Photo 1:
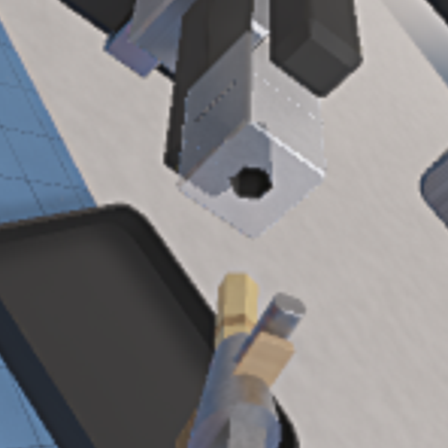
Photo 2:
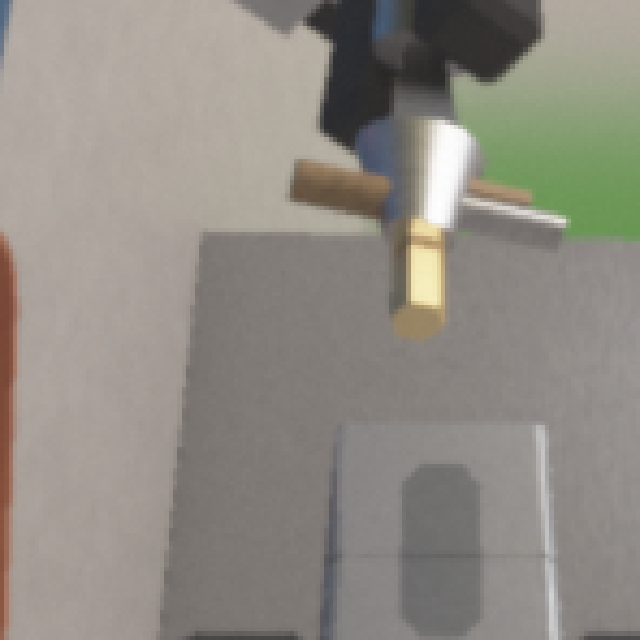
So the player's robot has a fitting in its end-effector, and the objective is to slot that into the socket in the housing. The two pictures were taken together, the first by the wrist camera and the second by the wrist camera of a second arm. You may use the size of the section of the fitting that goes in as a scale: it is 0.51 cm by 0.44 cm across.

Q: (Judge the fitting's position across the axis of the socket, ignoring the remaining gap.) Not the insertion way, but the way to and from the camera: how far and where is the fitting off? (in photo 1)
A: 1.5 mm too far from the camera
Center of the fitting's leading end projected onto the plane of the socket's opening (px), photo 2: (414, 489)
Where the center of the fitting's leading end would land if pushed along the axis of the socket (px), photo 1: (240, 191)
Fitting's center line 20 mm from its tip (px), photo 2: (420, 181)
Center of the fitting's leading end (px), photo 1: (238, 285)
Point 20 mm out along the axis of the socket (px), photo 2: (441, 310)

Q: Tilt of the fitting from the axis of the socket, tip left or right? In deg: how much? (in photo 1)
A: 0 degrees
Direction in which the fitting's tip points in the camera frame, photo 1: [0.04, -0.54, 0.84]
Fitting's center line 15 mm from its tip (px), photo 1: (235, 377)
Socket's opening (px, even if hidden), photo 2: (441, 488)
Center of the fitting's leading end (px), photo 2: (417, 321)

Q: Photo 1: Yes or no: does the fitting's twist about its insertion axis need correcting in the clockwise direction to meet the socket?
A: Yes

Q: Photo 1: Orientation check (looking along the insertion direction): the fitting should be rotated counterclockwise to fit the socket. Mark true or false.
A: False
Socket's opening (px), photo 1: (251, 183)

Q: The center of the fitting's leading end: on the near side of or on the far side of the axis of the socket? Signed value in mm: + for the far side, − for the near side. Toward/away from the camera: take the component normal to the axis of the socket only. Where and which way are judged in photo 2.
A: 0.1
